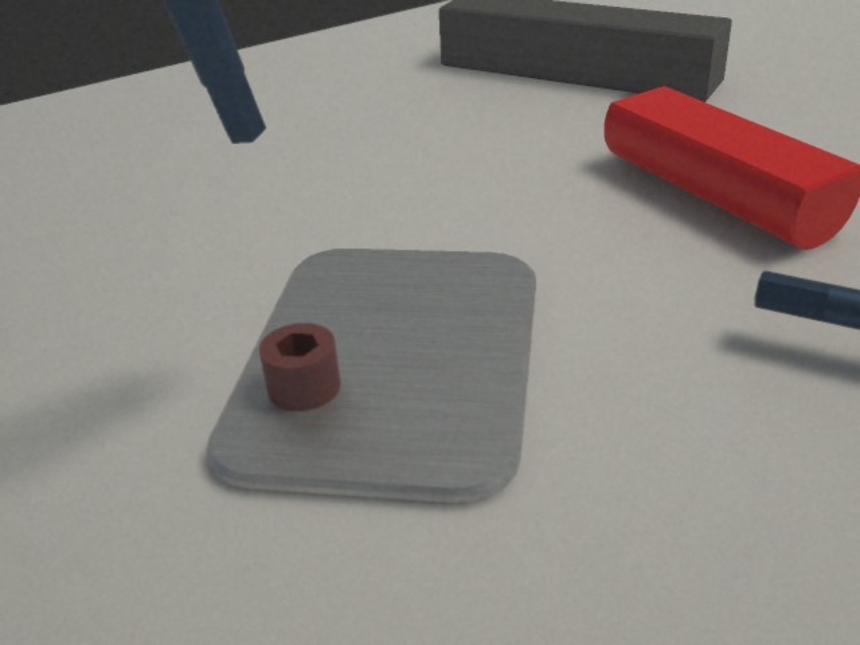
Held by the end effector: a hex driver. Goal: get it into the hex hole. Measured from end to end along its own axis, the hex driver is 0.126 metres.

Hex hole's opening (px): (297, 344)
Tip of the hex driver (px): (246, 131)
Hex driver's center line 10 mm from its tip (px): (222, 74)
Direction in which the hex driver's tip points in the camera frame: [0.14, 0.55, 0.82]
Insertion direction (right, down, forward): [0.05, 0.82, 0.57]
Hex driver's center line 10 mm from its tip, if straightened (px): (233, 58)
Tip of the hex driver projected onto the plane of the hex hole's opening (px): (278, 310)

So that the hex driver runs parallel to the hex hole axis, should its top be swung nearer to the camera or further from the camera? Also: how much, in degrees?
19° further

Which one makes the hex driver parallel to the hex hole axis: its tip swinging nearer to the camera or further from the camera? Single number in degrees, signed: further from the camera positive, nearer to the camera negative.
-19

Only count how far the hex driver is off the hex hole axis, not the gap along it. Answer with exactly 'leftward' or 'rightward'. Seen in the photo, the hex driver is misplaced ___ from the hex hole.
leftward

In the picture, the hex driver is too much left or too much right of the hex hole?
Too much left

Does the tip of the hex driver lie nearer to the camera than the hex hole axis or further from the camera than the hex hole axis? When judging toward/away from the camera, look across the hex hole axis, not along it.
Further

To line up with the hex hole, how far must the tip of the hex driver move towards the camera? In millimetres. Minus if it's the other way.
9.9

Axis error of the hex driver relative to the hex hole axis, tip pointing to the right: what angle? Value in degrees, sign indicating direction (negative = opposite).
10
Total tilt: 22°
